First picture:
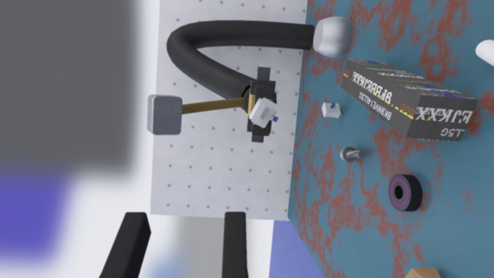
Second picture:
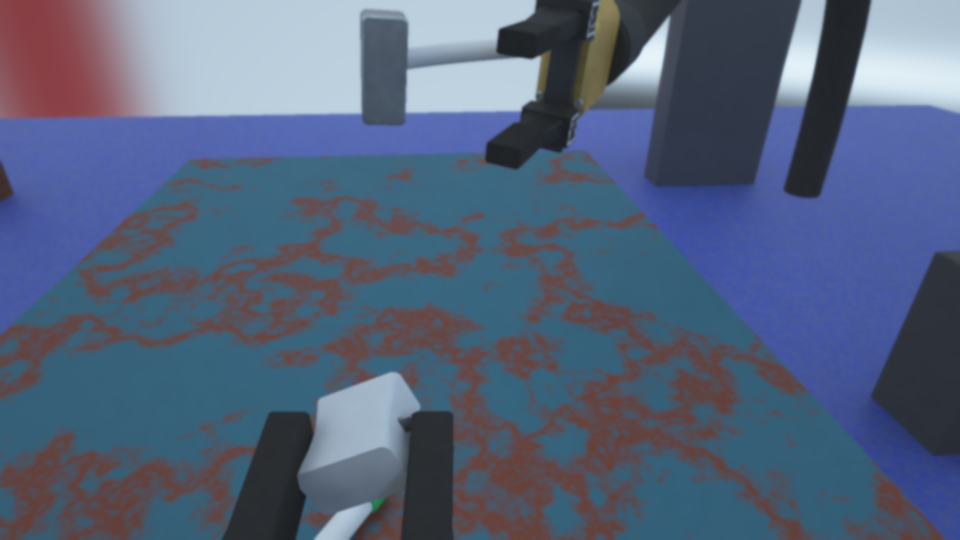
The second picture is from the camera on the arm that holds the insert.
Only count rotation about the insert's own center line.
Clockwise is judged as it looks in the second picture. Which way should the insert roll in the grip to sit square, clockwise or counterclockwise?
Clockwise
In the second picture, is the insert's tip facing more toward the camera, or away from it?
Away
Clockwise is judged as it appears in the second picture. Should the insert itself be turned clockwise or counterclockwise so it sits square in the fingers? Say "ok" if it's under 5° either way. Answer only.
Clockwise
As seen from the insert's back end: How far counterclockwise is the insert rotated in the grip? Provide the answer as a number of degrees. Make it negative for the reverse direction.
24
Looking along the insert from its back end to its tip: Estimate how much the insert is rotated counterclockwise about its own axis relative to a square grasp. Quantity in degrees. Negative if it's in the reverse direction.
24
